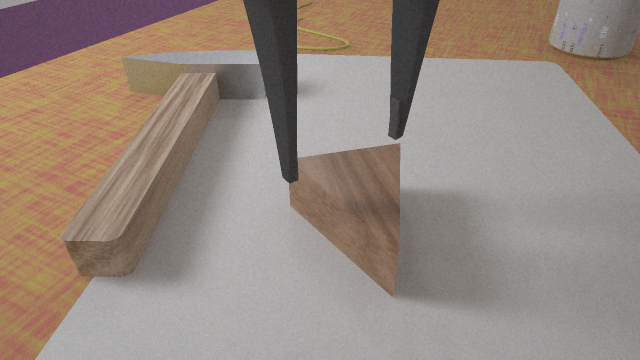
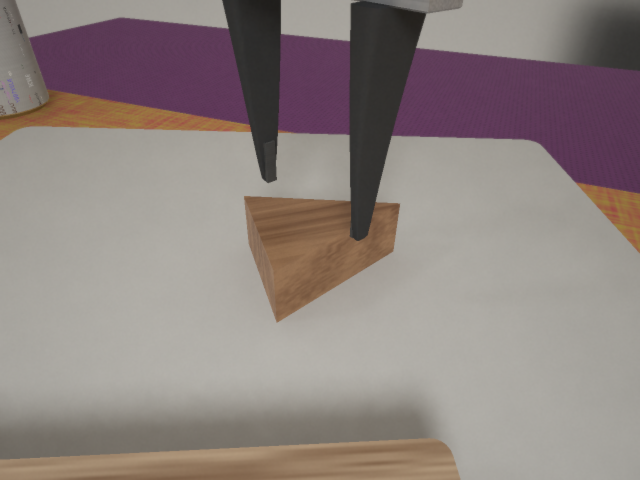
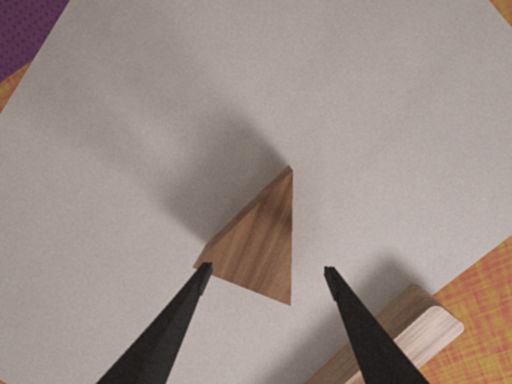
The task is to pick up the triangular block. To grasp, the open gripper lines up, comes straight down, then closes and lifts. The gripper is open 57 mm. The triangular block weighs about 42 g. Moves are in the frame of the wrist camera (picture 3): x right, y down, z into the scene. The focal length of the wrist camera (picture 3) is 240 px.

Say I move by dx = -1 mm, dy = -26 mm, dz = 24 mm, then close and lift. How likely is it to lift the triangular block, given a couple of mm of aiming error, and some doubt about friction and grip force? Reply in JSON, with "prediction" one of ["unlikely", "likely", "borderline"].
{"prediction": "likely"}

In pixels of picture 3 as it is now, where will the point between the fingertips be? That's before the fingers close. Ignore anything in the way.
(263, 213)

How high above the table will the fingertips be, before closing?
14 mm
